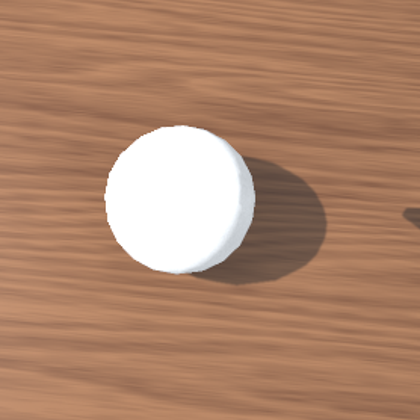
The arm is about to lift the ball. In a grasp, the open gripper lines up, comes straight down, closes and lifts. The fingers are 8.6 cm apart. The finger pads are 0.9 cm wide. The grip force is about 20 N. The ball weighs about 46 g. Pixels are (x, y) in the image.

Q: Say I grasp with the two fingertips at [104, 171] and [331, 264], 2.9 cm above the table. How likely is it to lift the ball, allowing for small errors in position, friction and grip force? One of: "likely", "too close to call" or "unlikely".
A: likely
